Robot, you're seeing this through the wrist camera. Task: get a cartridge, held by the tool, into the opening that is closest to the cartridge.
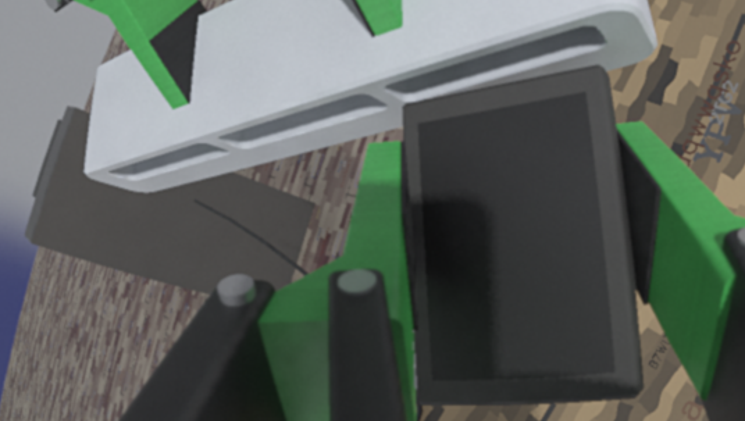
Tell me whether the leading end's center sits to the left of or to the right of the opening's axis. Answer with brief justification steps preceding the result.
Leading end at (502, 88), opening at (491, 66)
Gap along the axis ≈ 3.2 mm
Pushed straight in, it lands at (500, 73)
Its miss has a component of 8.3 px right
Scale that way ≈ 5.11 px/mm
Offset = 8.3 / 5.11 = 1.6 mm
Final answer: right
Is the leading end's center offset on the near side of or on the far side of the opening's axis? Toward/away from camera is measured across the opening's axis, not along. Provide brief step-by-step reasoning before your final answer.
Leading end at (502, 88), opening at (491, 66)
Gap along the axis ≈ 3.2 mm
Pushed straight in, it lands at (500, 73)
Its miss has a component of 8.0 px to the far side
Scale that way ≈ 2.13 px/mm
Offset = 8.0 / 2.13 = 3.8 mm
Final answer: far side
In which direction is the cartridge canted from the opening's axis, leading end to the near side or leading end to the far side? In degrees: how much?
near side, 4°
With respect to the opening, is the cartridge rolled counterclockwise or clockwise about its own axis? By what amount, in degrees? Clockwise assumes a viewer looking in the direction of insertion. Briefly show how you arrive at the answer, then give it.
Across its leading end, its midline runs from (412, 106) to (601, 68)
Matched to the opening, that would run from (415, 108) to (600, 66)
So it's rolled about 4° clockwise
Final answer: clockwise, 4°
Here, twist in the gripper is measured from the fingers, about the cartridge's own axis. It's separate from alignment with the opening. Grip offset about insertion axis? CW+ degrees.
-25°
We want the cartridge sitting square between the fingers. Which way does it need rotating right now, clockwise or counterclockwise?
It needs rotating clockwise, by 25°.
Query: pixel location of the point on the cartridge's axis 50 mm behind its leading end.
(524, 348)
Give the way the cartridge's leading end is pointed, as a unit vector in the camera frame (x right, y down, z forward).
[-0.06, -0.94, 0.33]
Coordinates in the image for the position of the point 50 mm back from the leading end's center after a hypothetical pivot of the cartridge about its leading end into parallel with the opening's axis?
(531, 348)
